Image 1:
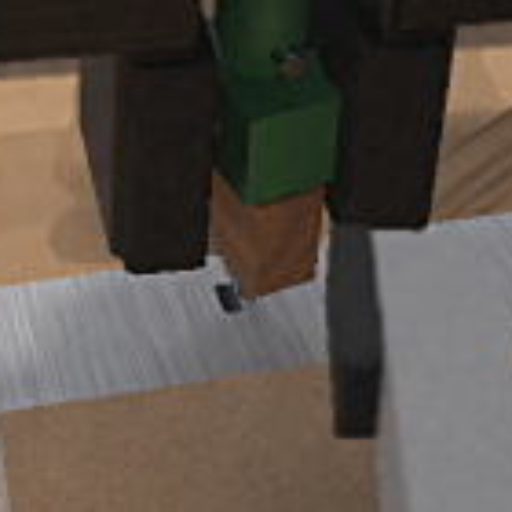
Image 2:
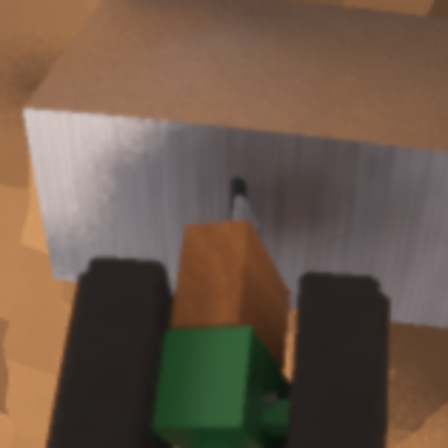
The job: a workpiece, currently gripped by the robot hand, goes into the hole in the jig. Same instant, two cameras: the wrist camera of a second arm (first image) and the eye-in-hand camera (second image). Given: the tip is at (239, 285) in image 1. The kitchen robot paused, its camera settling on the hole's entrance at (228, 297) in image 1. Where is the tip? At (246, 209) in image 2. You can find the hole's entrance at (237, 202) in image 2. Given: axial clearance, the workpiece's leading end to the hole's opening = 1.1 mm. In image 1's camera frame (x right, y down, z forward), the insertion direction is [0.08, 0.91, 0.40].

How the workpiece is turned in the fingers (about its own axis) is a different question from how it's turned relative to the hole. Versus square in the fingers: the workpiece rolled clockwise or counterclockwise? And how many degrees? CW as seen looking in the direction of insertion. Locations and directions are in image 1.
16° counterclockwise
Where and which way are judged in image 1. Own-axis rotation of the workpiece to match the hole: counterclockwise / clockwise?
Clockwise
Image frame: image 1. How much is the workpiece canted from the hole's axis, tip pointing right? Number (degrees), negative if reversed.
-6
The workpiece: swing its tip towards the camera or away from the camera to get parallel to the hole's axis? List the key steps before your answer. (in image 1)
If it were straight, the workpiece would be seen about 65° from end-on
It's seen about 47° from end-on
Its rear end leans 65 - 47 = 18° towards the camera, so its tip points away from the camera
Answer: Towards
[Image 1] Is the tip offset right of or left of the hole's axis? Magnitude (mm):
1.2 mm right
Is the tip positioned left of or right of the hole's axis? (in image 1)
Right
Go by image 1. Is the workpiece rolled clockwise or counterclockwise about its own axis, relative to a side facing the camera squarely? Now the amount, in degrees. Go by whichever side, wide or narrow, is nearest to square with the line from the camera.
31° counterclockwise
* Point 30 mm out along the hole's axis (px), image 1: (204, 2)
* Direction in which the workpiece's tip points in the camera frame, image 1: [-0.04, 0.74, 0.67]
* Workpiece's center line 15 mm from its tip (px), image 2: (232, 333)
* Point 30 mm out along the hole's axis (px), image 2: (181, 416)
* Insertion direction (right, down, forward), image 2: [0.13, -0.67, 0.73]
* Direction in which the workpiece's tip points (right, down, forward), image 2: [0.08, -0.88, 0.47]
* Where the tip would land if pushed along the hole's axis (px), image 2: (248, 203)
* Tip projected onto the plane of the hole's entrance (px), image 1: (240, 296)
